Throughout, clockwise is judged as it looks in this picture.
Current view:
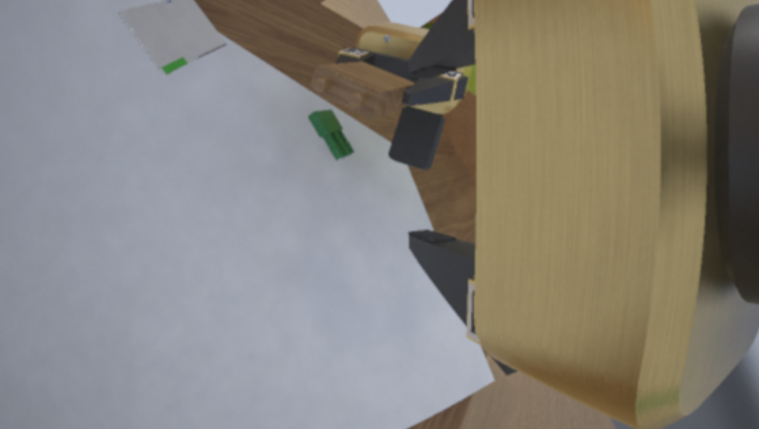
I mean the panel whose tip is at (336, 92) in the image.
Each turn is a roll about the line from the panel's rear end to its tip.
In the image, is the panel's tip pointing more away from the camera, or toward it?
Toward
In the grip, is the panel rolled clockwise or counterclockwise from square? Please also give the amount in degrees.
Clockwise, 8°
